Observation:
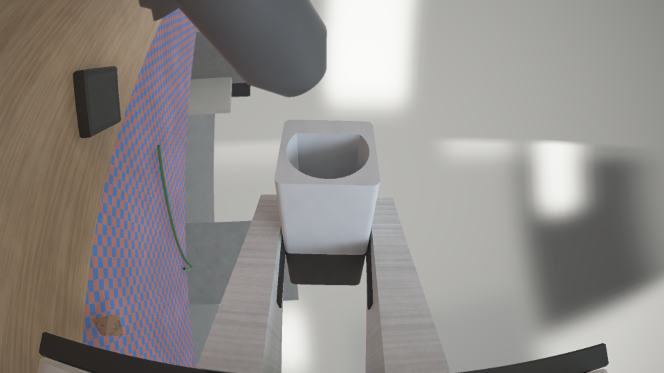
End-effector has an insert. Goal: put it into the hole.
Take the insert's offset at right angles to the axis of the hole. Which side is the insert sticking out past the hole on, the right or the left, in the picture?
left

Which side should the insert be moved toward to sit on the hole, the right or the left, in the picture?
right

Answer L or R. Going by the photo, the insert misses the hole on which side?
L

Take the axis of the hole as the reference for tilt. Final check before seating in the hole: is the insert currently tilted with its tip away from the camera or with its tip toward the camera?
It is tilted with its tip 10° away from the camera.

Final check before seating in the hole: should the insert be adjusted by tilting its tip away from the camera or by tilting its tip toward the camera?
It should be adjusted by tilting its tip 10° toward the camera.

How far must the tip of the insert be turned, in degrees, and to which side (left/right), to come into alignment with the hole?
28 degrees, left

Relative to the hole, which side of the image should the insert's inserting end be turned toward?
Left

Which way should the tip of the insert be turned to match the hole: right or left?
Left
